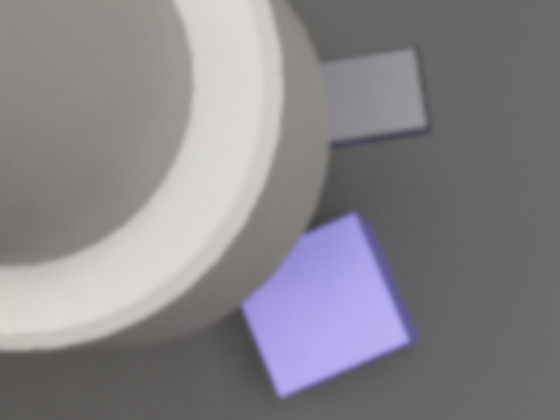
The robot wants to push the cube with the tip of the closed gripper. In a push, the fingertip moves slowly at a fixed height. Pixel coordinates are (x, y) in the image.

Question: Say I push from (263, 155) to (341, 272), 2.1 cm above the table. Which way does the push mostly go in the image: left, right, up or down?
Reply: down

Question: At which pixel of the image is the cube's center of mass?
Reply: (327, 306)

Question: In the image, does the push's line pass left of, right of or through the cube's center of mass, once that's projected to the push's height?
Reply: Right of it

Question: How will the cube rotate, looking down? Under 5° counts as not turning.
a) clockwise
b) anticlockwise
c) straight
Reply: a
